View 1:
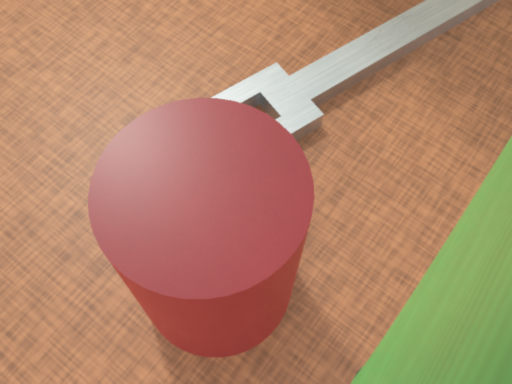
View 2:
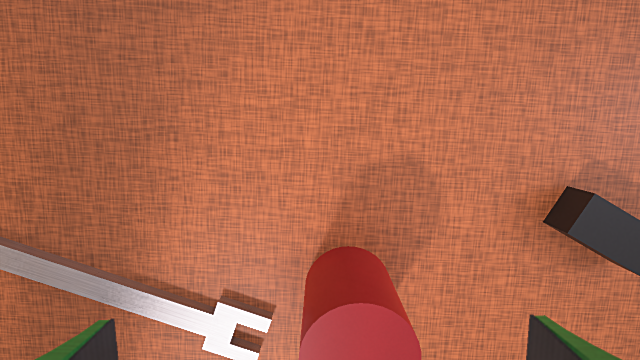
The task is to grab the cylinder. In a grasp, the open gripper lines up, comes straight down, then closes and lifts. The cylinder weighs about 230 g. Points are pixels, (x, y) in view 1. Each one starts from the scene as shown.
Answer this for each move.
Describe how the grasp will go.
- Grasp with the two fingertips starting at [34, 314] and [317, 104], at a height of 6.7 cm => It's held firmly, and lifts cleanly.
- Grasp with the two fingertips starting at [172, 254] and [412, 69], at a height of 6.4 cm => A finger hits the cylinder on the way in.
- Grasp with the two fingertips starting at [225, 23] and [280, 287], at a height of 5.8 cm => A finger hits the cylinder on the way in.
